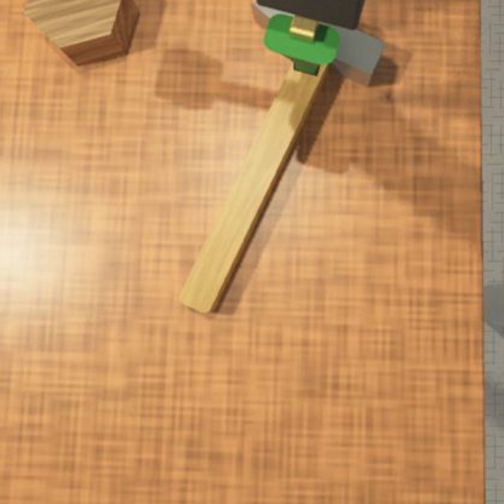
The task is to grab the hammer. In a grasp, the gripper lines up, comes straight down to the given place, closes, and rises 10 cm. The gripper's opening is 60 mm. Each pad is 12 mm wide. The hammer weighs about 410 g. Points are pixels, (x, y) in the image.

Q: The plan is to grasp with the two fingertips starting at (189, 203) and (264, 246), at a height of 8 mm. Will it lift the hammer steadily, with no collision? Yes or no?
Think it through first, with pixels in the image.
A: Way in: clear.
The fingers overlap it by 11 mm from their tips.
Width at the pads: 22 mm
Once gripped, the pads press on it head-on.
Weight: about 410 g
Center of mass: (318, 59), 134 mm horizontally from the middle of where it's gripped
That's more twist than the pads can resist.
Answer: No
